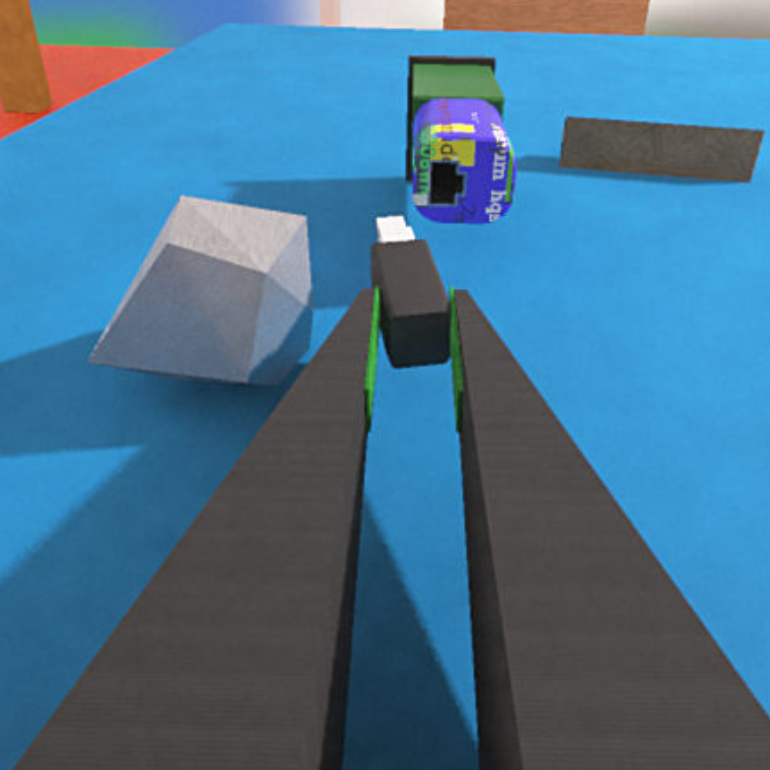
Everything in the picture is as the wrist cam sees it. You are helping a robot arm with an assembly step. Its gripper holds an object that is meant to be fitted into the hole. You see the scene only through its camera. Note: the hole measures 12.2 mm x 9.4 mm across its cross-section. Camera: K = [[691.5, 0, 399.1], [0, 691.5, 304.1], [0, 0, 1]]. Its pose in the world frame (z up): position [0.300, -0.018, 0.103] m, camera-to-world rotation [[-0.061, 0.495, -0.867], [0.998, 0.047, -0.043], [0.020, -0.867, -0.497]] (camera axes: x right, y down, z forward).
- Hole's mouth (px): [443, 183]
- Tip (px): [389, 236]
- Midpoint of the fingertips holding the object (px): [414, 305]
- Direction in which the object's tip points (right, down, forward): [-0.16, -0.57, 0.80]
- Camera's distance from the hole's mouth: 20.0 cm
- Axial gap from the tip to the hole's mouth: 20.1 mm
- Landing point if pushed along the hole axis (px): [392, 207]
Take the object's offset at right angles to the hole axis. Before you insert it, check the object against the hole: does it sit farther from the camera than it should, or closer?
Farther
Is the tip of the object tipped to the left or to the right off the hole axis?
Left
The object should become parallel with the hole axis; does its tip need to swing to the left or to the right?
Right
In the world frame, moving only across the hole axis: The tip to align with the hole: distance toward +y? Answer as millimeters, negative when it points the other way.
14.4
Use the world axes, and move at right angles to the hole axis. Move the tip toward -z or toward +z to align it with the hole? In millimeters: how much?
7.8 mm +z
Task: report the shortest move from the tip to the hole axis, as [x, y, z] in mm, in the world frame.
[-0.6, 14.4, 7.8]
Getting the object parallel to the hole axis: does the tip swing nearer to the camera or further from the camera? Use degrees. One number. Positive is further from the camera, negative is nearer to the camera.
6
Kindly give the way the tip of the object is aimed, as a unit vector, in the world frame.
[-0.97, -0.22, 0.10]
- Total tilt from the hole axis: 12°
